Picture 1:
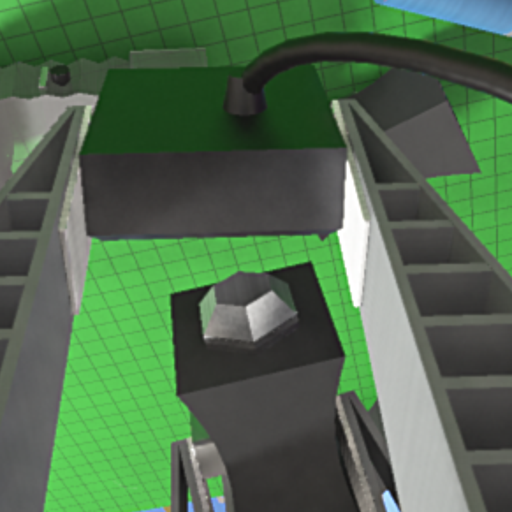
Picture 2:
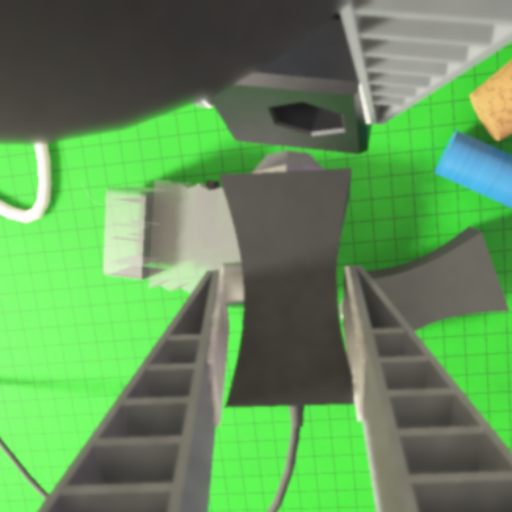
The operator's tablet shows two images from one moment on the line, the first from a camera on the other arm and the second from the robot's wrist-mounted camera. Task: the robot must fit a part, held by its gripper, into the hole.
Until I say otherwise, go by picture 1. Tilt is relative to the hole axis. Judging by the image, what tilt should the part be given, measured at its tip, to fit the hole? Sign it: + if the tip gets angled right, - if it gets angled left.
10.6°
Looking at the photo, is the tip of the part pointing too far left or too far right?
It's pointing too far left.
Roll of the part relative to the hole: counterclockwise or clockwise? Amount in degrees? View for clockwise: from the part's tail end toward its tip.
clockwise, 4.2°
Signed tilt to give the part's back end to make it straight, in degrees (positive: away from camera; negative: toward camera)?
-2.7°
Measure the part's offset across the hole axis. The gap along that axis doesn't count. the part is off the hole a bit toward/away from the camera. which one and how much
toward, 10.5 mm
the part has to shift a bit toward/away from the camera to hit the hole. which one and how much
away, 10.5 mm
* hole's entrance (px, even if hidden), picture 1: x=245, y=191
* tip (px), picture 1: x=242, y=288
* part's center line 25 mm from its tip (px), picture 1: x=267, y=397
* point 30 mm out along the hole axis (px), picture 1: x=246, y=331
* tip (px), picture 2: x=288, y=157
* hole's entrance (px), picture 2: x=307, y=119
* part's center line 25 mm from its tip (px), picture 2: x=292, y=263
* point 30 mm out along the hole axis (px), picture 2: x=288, y=236
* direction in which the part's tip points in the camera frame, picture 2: [-0.03, -1.00, 0.06]
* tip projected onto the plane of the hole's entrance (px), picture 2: x=297, y=101
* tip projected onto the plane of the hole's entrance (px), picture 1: x=241, y=218
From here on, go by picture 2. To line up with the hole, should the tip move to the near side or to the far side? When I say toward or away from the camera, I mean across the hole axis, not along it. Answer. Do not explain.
far side
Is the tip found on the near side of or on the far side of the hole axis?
near side
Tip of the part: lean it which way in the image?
Right
